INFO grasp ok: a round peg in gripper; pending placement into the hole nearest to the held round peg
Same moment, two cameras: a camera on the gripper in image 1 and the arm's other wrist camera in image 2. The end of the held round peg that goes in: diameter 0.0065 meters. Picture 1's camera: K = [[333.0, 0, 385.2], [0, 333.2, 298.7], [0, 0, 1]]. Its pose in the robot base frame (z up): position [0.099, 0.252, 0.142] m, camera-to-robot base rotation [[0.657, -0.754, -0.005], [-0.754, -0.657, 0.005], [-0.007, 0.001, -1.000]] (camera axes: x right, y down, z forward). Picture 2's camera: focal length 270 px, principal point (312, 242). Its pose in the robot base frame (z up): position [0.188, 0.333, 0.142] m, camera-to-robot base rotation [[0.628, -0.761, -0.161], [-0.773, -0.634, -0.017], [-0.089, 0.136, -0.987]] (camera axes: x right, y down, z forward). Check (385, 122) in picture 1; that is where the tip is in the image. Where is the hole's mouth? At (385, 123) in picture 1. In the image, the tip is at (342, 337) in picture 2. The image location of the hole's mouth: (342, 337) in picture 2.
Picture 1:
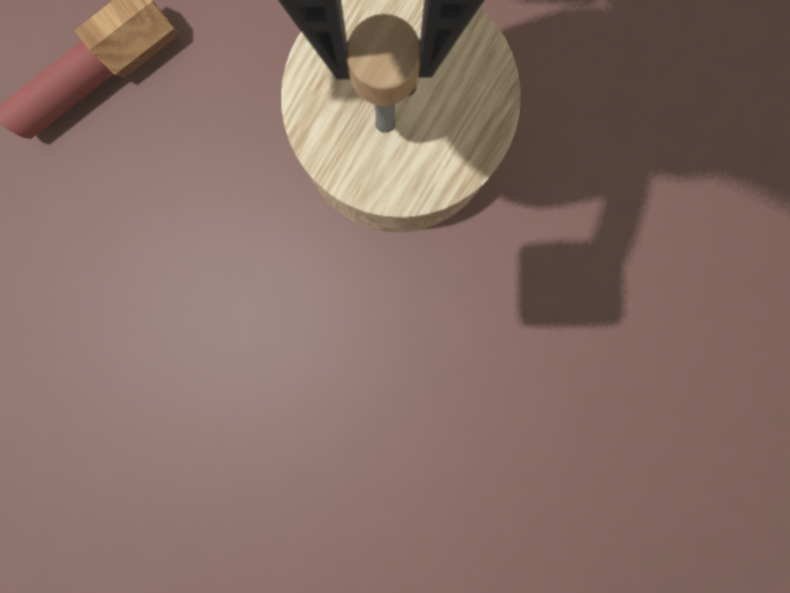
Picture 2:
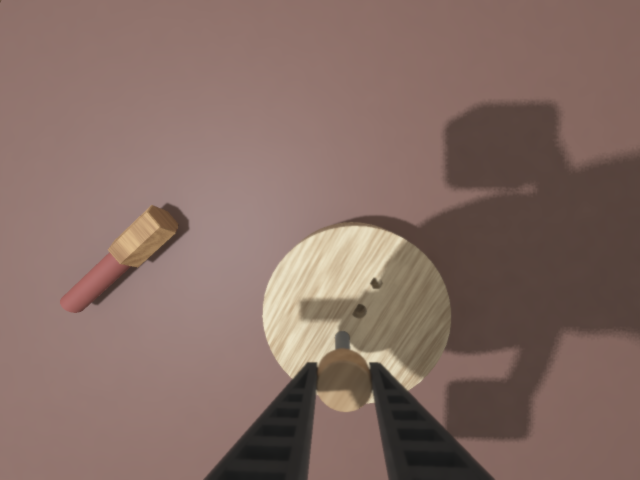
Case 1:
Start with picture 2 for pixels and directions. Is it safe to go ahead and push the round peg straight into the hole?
Yes. It's lined up and straight, so slide it straight in.
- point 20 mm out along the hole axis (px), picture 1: (384, 86)
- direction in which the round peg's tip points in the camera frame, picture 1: [0.01, 0.00, 1.00]
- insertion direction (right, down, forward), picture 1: [0.01, 0.00, 1.00]
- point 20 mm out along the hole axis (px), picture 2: (343, 363)
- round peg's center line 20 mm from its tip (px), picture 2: (343, 363)
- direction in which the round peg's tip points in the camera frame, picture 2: [0.09, -0.14, 0.99]
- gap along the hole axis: 0.2 mm
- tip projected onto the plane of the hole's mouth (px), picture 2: (342, 337)
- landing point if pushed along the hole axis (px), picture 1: (385, 122)
